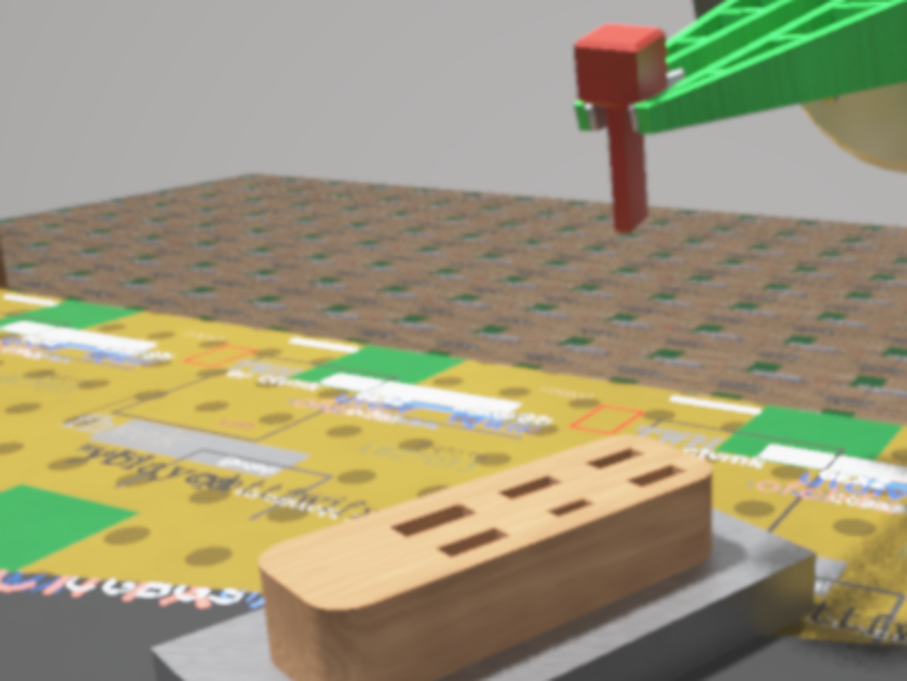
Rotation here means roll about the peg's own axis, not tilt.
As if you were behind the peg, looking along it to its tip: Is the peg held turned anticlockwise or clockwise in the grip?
anticlockwise
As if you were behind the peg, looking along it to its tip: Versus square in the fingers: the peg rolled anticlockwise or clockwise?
anticlockwise
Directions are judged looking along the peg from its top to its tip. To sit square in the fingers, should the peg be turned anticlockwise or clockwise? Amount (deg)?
21 degrees clockwise
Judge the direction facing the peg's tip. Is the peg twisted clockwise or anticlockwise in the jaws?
clockwise
